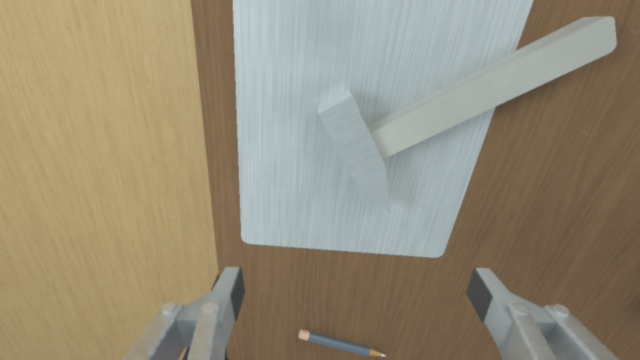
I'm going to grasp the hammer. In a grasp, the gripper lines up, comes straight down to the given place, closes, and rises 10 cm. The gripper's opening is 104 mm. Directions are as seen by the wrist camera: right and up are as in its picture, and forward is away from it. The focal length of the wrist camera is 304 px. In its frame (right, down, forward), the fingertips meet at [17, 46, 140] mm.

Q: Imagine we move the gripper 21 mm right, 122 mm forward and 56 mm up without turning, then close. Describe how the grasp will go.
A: It's held firmly, and lifts cleanly.

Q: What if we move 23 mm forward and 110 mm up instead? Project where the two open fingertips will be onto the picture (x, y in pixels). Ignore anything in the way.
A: [254, 60] and [448, 61]

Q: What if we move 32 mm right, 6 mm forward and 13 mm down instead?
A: [312, 301] and [530, 303]

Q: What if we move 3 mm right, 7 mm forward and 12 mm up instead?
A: [254, 250] and [469, 251]
